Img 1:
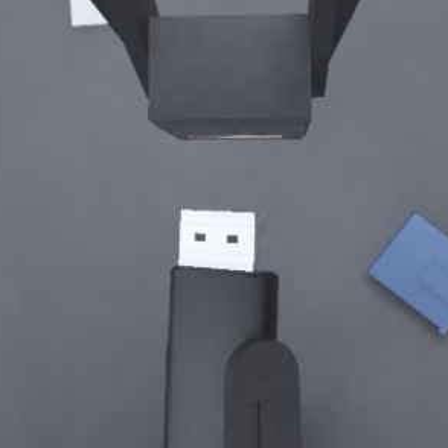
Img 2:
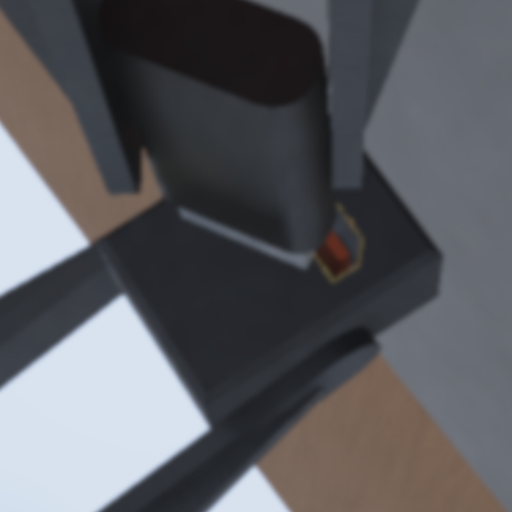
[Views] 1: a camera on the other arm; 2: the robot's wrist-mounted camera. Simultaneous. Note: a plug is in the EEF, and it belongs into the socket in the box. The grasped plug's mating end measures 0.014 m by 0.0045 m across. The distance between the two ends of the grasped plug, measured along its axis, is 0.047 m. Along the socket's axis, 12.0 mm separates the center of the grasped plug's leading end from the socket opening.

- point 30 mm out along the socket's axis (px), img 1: (236, 321)
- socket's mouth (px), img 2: (315, 215)

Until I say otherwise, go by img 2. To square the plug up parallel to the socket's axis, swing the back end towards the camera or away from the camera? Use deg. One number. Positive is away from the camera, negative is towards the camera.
+2

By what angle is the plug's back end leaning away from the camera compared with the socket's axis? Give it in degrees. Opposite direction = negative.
-2
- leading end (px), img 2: (253, 224)
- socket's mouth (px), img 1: (235, 136)

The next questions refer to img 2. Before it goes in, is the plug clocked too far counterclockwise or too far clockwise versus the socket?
counterclockwise

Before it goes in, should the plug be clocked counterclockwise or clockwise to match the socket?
clockwise
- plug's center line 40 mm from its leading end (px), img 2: (217, 69)
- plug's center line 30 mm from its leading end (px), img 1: (218, 411)
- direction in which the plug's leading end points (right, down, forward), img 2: [0.11, 0.32, 0.94]
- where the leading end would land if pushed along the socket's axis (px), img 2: (261, 262)
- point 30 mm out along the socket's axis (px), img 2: (304, 102)

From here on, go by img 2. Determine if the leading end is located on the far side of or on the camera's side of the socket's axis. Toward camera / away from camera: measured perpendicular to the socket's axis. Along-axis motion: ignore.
camera's side

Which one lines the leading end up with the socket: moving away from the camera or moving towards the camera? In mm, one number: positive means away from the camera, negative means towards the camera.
+4.4
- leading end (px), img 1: (225, 210)
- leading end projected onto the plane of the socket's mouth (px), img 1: (225, 133)
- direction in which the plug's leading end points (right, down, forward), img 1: [0.04, -0.99, 0.15]

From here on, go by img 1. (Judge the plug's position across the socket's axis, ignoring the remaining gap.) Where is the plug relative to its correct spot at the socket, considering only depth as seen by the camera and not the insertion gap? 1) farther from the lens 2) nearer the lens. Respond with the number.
2
